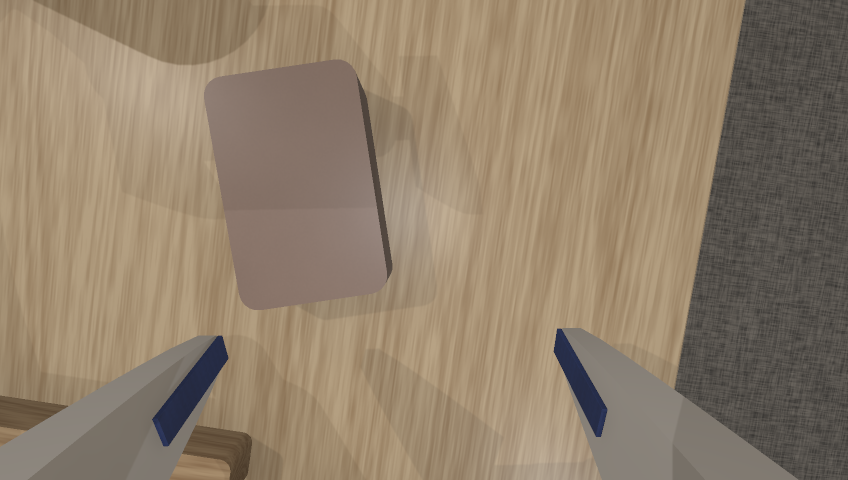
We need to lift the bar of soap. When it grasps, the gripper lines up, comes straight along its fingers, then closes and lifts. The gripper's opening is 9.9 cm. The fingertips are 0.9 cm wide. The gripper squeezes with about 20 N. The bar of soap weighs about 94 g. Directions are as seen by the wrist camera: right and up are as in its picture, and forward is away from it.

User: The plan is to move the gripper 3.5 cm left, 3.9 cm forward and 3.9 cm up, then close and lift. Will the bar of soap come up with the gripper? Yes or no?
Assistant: Yes
